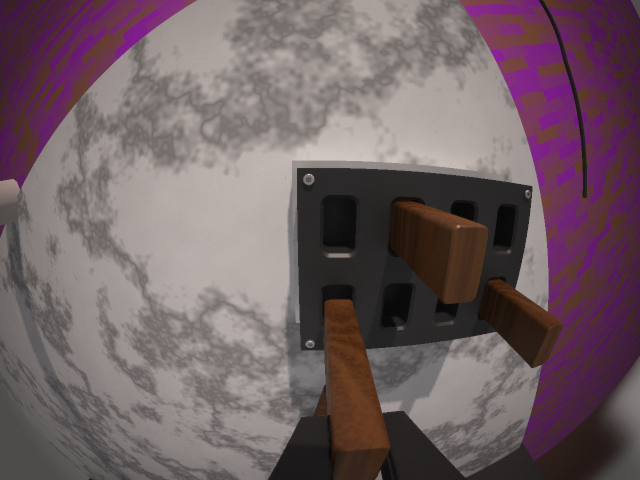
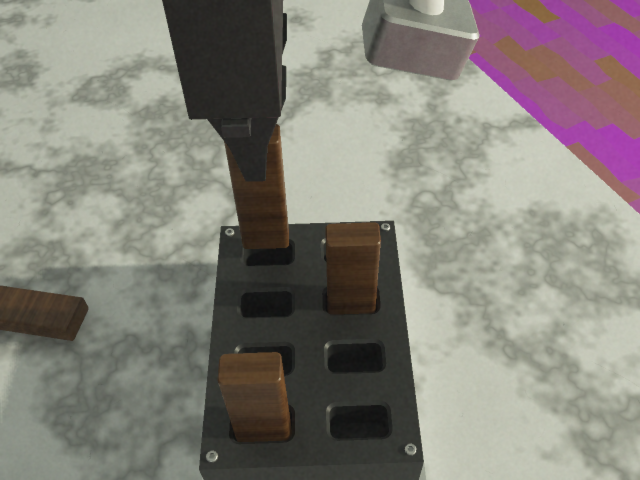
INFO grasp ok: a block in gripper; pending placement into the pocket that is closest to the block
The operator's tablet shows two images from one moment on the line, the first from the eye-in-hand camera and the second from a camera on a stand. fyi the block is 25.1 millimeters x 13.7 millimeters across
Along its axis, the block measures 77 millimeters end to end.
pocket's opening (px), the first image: (337, 310)
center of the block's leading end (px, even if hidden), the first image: (337, 321)
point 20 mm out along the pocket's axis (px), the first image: (340, 331)
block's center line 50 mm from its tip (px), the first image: (348, 398)
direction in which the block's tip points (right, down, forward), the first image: [0.00, -0.25, 0.97]
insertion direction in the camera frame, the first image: [0.00, -0.26, 0.97]
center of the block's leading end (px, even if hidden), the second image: (266, 239)
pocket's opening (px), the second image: (267, 252)
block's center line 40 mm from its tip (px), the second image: (259, 189)
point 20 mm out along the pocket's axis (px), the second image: (264, 229)
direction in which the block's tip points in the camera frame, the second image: [0.01, 0.62, 0.78]
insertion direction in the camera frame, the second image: [0.02, 0.62, 0.78]
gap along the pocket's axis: 11 mm
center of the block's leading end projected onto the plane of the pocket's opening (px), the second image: (267, 251)
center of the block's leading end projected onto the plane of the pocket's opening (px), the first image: (336, 310)
